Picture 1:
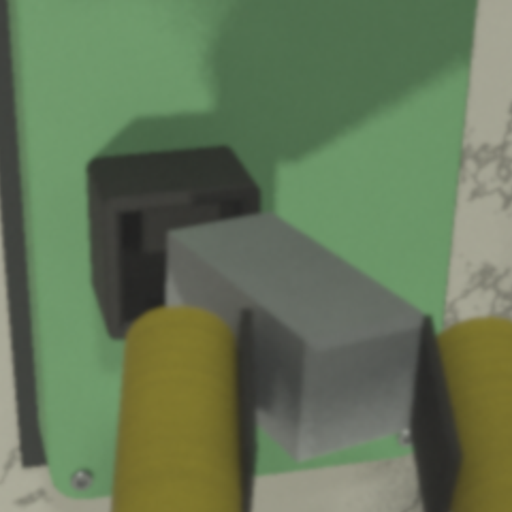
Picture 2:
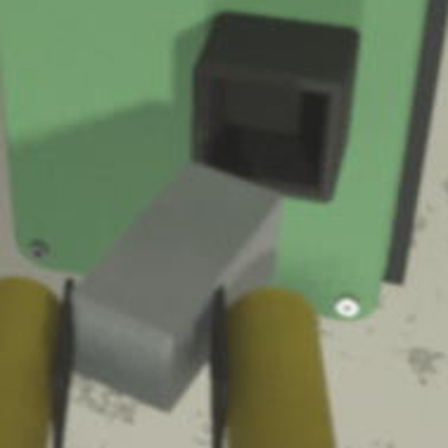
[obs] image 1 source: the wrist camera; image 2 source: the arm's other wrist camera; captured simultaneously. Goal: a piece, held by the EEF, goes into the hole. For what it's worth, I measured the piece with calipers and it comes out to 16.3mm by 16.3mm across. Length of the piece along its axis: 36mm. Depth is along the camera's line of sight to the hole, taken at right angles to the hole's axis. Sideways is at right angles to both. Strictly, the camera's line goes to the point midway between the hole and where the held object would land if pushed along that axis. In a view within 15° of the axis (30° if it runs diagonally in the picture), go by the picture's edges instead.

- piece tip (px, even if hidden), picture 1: (214, 272)
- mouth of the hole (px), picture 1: (183, 265)
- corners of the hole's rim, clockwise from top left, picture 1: (122, 215), (243, 203), (241, 311), (125, 324)
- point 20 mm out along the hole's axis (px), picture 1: (215, 328)
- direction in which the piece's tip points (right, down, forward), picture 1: [-0.43, -0.40, 0.81]
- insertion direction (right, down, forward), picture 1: [-0.18, -0.46, 0.87]
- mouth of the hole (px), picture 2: (264, 136)
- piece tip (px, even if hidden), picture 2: (235, 213)
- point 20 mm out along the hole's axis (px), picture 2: (237, 212)
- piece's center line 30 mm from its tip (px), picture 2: (139, 330)
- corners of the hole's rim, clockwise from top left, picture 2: (209, 80), (326, 96), (316, 190), (206, 173)
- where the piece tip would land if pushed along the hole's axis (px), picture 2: (253, 162)
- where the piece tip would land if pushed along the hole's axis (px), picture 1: (193, 231)
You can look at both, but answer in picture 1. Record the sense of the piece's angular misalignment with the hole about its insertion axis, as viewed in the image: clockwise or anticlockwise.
clockwise
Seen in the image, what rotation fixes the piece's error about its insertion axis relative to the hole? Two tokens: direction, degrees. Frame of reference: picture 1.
anticlockwise 2
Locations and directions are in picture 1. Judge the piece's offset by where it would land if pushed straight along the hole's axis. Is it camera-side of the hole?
Yes.
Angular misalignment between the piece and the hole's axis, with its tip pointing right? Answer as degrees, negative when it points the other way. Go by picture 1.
-14
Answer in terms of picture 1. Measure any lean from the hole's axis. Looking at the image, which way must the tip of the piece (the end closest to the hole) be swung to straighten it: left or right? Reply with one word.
right
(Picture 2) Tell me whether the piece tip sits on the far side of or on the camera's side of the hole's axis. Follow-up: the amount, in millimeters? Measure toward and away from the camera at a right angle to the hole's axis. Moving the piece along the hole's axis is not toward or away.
far side, 5.7 mm
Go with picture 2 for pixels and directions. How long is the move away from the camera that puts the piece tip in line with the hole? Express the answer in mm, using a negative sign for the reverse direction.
-5.7
